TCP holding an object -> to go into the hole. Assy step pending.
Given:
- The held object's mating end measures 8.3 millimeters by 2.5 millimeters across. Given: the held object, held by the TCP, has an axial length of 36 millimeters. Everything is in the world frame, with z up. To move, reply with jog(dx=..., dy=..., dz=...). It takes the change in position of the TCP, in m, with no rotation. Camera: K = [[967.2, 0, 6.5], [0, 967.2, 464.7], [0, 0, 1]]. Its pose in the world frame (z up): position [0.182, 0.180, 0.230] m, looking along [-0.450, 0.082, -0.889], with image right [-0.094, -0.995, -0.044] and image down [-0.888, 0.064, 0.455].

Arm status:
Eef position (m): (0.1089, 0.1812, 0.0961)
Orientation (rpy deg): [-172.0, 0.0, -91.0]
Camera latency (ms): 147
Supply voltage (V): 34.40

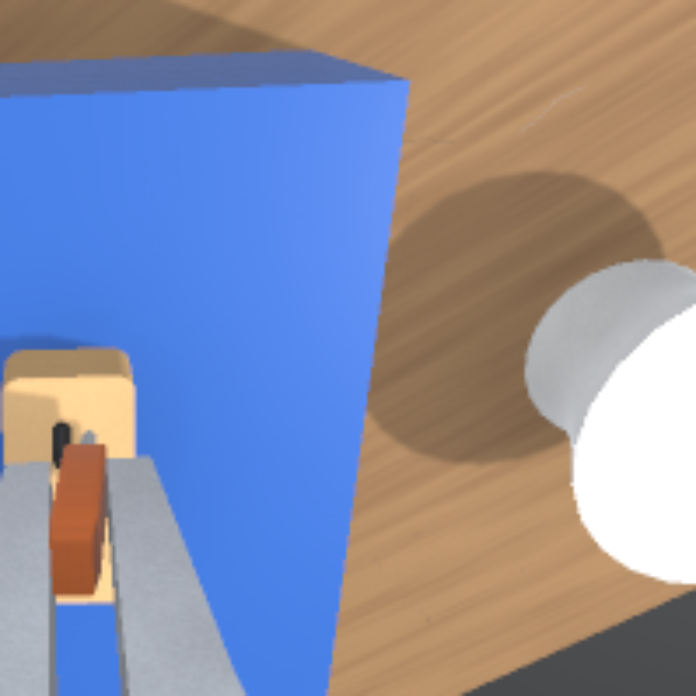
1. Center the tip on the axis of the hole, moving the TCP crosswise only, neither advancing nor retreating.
jog(dx=0.0002, dy=0.0046, dz=0.0000)
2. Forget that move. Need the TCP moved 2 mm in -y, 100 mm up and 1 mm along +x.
jog(dx=0.0010, dy=-0.0020, dz=0.1000)
